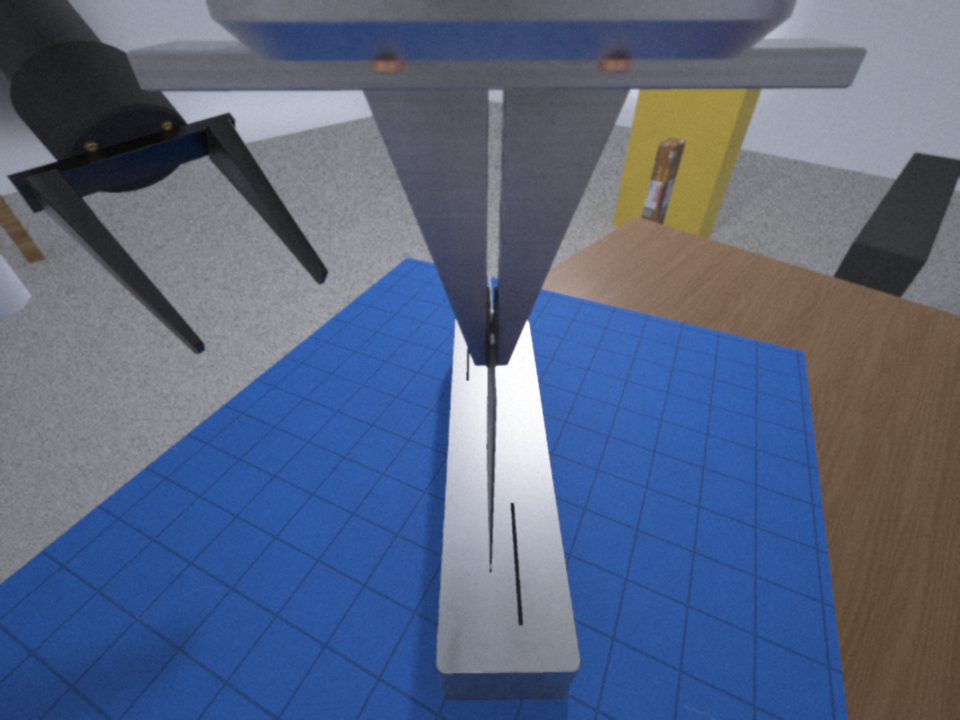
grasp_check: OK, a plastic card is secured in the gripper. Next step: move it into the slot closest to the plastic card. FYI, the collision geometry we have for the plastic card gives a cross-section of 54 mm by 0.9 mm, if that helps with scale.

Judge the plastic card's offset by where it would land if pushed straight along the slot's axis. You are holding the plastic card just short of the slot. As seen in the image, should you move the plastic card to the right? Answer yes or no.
Yes
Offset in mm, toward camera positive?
-1.6 mm
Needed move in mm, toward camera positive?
1.6 mm
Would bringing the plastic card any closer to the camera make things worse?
No
